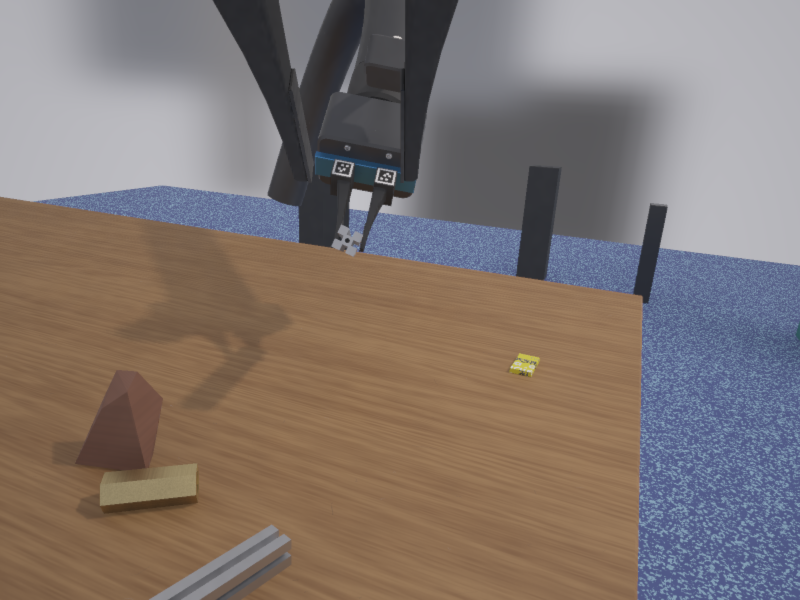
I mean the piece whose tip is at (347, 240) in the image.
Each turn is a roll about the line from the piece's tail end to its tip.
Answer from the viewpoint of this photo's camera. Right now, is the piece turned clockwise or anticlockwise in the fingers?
clockwise
